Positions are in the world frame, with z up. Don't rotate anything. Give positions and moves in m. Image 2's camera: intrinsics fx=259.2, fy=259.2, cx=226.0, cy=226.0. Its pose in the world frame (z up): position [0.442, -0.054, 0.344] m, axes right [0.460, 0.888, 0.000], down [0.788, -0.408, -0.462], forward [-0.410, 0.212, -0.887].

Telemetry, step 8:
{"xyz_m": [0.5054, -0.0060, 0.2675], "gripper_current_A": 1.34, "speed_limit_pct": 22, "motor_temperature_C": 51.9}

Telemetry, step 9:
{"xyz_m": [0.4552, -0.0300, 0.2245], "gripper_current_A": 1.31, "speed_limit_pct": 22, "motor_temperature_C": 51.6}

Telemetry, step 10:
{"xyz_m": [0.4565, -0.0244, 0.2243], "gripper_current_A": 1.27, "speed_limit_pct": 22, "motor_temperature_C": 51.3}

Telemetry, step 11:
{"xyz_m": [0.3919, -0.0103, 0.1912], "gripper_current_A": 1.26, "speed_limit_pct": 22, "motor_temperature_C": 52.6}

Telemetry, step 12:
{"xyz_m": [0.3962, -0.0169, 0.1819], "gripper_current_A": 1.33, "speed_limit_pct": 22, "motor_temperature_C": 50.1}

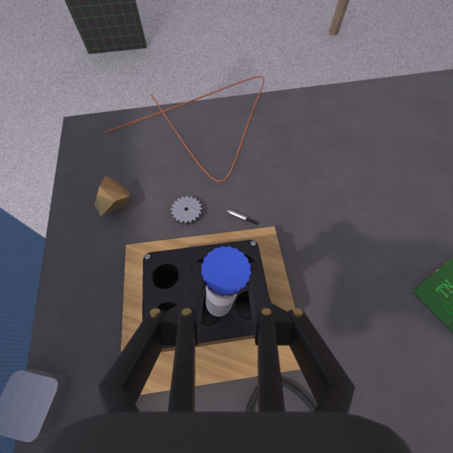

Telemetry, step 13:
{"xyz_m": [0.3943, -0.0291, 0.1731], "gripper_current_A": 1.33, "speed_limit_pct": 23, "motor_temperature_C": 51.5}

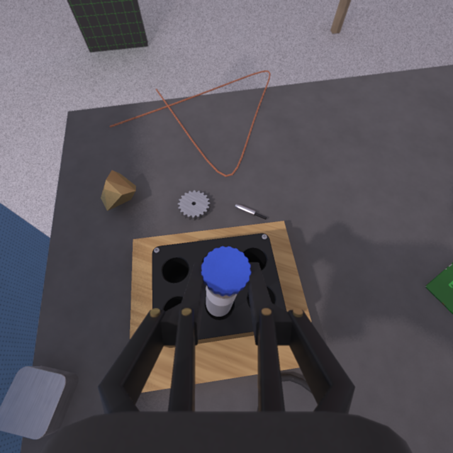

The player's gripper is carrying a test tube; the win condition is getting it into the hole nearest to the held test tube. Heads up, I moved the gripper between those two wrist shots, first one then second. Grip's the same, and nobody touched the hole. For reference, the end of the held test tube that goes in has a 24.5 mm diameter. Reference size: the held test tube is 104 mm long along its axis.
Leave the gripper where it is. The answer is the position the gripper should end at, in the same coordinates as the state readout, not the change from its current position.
[0.3943, -0.0291, 0.1731]

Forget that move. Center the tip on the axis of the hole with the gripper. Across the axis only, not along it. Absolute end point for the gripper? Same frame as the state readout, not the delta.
[0.3952, -0.0285, 0.1731]

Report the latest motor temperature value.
51.5 C
